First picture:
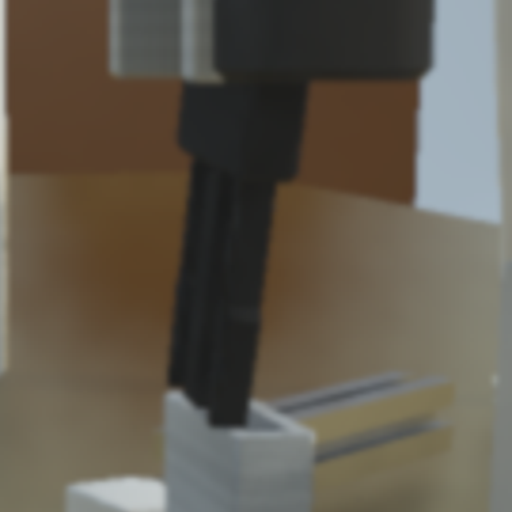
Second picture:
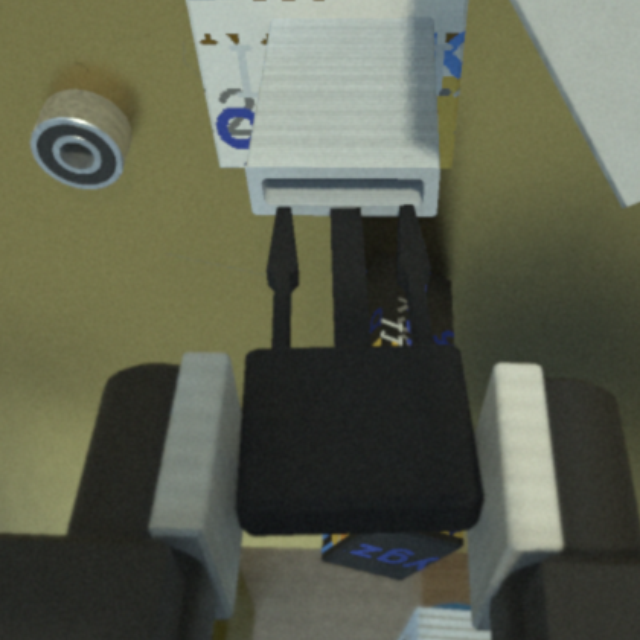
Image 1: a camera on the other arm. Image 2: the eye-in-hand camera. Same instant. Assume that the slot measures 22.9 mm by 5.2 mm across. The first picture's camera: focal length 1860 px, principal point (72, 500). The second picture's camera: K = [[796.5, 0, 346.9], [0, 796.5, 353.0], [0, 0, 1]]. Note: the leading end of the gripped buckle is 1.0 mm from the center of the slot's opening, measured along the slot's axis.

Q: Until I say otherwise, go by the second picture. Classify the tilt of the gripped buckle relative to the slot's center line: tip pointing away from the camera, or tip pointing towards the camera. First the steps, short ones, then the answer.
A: Tip at (345, 217)
30 mm back along its center line: (353, 378)
If it were straight, that would be at (335, 390)
The difference has a component of 11.4 px towards the camera
At about 4.54 px/mm, that's 11.4 / 4.54 = 2.5 mm
Its rear end leans asin(2.5 / 30) = 5° that way, so its tip points away from the camera
Final answer: away
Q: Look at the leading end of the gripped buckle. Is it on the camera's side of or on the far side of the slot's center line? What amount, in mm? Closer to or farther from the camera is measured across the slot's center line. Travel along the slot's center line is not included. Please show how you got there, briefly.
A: The second picture: tip at (345, 217), slot at (343, 192)
The first picture: tip at (204, 405), slot at (235, 412)
Let g be the gap along the axis, d the offset away from the second picture's camera, and s the offset to the right in the second picture
s ≈ 0.6 mm
In the second picture it looks 3.5 mm out along the axis: 0.68 g + 0.73 d = 3.5
In the first picture it looks 0.7 mm out along the axis: 0.98 g - 0.05 d - 0.18 s = 0.7
Solving: g = 1.0 mm, d = 3.8 mm
Final answer: 3.8 mm to the far side
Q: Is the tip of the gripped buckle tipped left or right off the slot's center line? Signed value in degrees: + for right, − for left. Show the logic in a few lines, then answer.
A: Tip at (345, 217)
30 mm back along its center line: (353, 378)
If it were straight, that would be at (335, 390)
The difference has a component of 17.6 px right
At about 8.21 px/mm, that's 17.6 / 8.21 = 2.1 mm
Its rear end leans asin(2.1 / 30) = 4° that way, so its tip points left
Final answer: -4
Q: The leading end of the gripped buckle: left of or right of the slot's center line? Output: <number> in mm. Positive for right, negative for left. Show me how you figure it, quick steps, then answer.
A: Tip at (345, 217), slot at (343, 192)
Gap along the axis ≈ 1.0 mm
Pushed straight in, it lands at (345, 211)
Its miss has a component of 3.9 px right
Scale that way ≈ 6.96 px/mm
Offset = 3.9 / 6.96 = 0.6 mm
Final answer: 0.6
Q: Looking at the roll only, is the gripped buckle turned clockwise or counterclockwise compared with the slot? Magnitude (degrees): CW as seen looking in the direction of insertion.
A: 2 degrees clockwise
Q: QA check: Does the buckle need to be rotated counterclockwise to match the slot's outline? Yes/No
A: Yes
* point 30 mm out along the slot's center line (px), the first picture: (241, 146)
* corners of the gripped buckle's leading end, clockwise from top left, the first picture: (165, 383), (199, 384), (247, 429), (210, 427)
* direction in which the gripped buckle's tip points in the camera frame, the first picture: [-0.09, 0.95, 0.29]
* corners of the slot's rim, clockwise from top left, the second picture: (260, 177), (425, 178), (423, 206), (264, 205)
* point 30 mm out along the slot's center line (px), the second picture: (332, 365)
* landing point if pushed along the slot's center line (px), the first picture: (204, 414)
